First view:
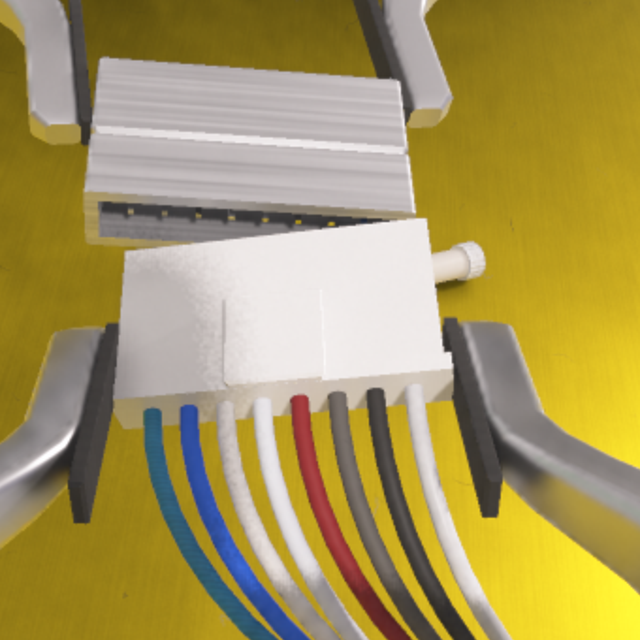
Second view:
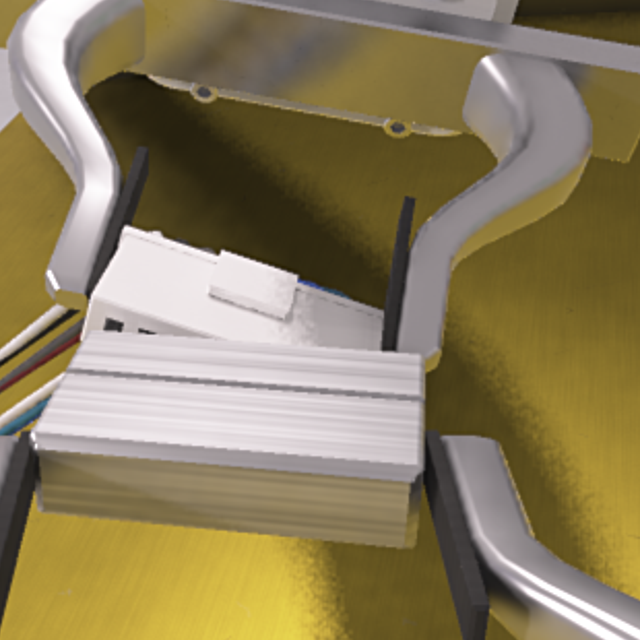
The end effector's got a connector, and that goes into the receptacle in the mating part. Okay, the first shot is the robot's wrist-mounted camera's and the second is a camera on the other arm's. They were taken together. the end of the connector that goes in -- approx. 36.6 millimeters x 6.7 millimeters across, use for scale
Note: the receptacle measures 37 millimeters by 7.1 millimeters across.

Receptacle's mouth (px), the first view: (248, 228)
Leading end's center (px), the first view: (277, 249)
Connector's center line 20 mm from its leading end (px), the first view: (280, 392)
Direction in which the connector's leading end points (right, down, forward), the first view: [-0.01, -0.82, 0.57]
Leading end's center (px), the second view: (226, 365)
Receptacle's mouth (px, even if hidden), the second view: (252, 380)
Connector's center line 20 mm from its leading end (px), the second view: (249, 294)
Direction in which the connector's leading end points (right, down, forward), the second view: [-0.15, 0.51, -0.85]
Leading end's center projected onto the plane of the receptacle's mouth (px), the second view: (223, 377)
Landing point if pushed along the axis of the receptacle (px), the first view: (276, 229)

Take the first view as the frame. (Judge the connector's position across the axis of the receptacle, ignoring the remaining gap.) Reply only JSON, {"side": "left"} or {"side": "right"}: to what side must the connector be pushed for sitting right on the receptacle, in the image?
{"side": "left"}

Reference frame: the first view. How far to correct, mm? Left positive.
3.5 mm

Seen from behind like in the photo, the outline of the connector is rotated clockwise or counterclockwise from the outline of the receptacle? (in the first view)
counterclockwise

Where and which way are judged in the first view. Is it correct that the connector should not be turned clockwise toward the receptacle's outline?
No

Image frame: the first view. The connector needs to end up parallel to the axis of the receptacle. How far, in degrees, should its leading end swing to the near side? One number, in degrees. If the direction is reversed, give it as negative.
0

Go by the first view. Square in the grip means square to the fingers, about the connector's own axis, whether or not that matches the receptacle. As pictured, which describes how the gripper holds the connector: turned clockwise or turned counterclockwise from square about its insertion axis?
It's held turned counterclockwise from square.
